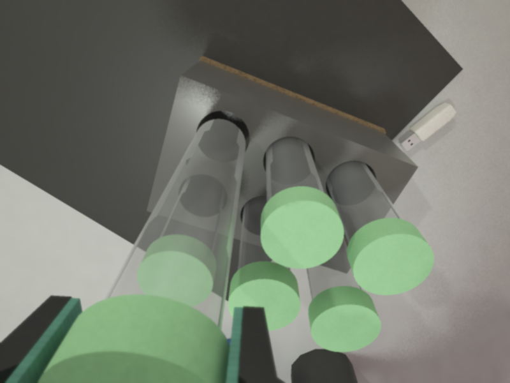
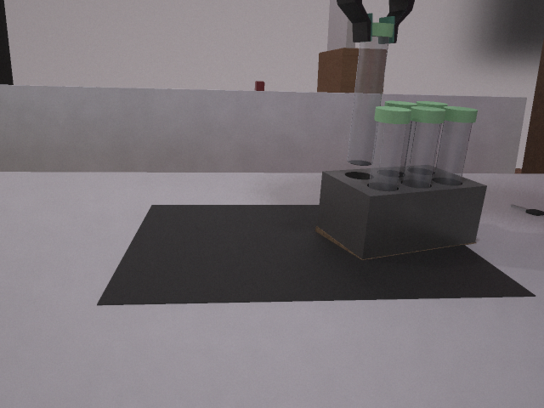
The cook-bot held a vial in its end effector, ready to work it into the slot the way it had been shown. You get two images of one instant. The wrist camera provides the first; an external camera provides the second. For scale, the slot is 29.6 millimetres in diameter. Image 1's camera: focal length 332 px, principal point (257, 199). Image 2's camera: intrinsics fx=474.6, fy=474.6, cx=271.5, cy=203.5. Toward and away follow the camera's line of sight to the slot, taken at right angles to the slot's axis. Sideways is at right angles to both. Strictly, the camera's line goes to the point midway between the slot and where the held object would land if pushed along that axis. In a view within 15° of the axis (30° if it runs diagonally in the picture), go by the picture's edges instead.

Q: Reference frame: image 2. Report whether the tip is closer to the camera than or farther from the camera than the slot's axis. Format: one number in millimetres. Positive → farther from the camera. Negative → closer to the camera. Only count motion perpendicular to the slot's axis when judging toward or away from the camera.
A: +0.8
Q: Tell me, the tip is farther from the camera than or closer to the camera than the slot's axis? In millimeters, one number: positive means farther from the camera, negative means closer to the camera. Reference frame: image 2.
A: +0.8
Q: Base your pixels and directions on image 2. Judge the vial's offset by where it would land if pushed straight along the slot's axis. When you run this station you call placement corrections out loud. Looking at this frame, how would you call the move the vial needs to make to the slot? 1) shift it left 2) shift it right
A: 2
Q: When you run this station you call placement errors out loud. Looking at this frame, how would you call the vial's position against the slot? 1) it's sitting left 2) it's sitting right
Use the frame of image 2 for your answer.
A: 1
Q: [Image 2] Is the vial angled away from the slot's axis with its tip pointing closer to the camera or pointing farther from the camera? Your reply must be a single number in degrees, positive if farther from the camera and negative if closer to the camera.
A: 0
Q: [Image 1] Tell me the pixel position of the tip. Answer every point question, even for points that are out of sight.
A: (220, 143)
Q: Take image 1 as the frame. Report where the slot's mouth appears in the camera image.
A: (222, 137)
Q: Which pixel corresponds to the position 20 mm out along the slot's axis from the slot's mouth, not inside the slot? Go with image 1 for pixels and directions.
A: (218, 150)
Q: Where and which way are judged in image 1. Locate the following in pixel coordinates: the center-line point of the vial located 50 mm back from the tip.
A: (205, 188)
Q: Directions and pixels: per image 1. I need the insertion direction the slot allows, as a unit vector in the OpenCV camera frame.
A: [0.01, -0.49, 0.87]
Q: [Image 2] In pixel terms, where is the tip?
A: (359, 162)
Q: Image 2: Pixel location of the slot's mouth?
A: (359, 175)
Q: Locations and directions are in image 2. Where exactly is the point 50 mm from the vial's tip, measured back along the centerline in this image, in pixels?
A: (365, 113)
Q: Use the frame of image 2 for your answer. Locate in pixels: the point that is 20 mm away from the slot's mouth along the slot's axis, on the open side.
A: (361, 156)
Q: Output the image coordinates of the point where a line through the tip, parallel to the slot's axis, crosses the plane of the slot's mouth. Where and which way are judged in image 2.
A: (358, 175)
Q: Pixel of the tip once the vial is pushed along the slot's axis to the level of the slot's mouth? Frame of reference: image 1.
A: (223, 135)
